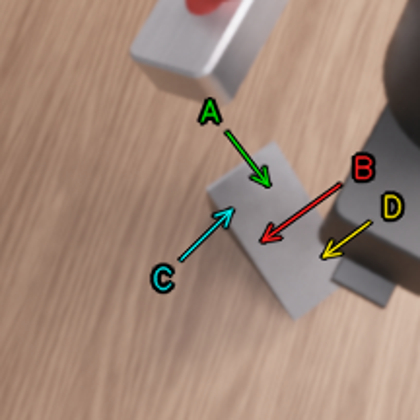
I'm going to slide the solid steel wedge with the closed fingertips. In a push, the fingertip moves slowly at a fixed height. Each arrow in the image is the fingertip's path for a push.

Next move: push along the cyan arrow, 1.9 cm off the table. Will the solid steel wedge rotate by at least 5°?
Yes
